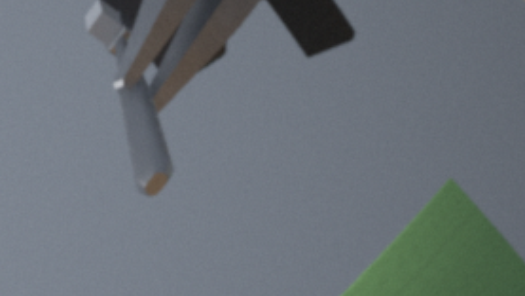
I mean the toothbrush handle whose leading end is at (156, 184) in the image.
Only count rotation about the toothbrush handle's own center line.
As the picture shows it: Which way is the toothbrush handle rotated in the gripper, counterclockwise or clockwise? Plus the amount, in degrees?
Counterclockwise, 13 deg

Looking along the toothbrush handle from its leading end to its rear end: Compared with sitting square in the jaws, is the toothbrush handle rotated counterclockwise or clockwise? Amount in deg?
Counterclockwise, 13 deg
